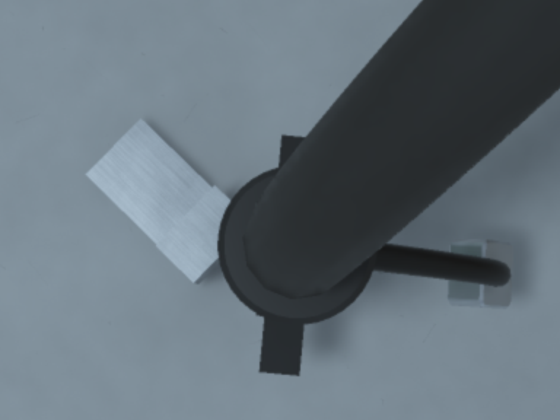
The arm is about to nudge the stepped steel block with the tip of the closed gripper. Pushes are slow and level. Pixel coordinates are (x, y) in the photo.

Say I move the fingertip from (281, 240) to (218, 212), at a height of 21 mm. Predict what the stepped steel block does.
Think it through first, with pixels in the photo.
In the photo, it goes mostly left.
The center of mass is at (188, 219).
The push's line passes above the center of mass.
Pushing left, above the center of mass, turns it counterclockwise.
Answer: It slides, and turns counterclockwise by about 15° (seen from above).
